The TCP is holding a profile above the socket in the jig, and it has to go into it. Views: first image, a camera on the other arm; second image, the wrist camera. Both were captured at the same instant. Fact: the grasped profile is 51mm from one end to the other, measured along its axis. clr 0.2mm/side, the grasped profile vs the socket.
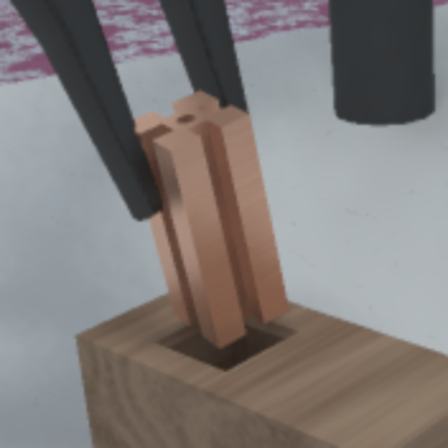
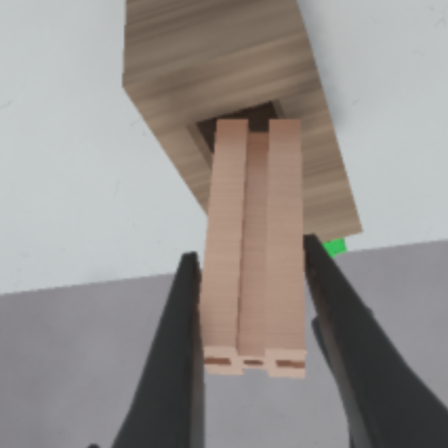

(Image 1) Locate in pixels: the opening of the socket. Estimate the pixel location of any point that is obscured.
(226, 337)
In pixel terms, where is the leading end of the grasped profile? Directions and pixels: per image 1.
(231, 312)
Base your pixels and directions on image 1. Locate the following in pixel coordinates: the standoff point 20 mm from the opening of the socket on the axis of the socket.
(219, 259)
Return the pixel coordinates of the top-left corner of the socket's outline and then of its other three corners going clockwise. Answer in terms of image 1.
(165, 341), (227, 310), (287, 332), (226, 365)
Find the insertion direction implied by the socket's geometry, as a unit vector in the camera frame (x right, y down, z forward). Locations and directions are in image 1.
[0.03, 0.91, 0.41]
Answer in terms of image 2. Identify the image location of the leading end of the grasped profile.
(260, 143)
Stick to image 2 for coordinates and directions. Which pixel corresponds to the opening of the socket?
(244, 141)
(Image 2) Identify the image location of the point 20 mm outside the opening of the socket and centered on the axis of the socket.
(255, 205)
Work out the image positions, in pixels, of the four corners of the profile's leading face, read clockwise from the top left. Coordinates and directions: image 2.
(217, 119), (300, 119), (300, 164), (225, 164)
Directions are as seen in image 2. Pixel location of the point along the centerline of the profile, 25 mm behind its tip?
(257, 235)
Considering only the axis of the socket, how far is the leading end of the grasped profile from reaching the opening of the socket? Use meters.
0.0041 m
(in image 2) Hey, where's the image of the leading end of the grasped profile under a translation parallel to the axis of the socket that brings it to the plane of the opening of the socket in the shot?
(258, 130)
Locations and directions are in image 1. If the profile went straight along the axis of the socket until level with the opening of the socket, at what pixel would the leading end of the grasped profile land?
(233, 327)
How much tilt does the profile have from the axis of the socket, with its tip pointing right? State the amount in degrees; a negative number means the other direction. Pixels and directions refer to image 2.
10
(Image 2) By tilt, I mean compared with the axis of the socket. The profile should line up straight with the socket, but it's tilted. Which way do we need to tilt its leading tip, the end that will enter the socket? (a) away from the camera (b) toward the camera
a
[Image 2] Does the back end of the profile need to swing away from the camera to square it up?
No
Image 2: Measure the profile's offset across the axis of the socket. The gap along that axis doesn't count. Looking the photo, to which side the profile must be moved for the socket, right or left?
Left
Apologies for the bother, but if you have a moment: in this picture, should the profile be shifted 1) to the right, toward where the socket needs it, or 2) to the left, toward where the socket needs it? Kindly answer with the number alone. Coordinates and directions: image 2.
2
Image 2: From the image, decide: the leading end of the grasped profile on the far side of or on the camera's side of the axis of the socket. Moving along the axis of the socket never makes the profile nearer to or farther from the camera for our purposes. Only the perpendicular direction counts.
Camera's side
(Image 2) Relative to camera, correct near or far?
Far
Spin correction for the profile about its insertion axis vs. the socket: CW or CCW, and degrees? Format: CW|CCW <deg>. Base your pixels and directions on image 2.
CCW 12
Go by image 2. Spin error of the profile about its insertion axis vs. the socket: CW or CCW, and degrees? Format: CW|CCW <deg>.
CW 12
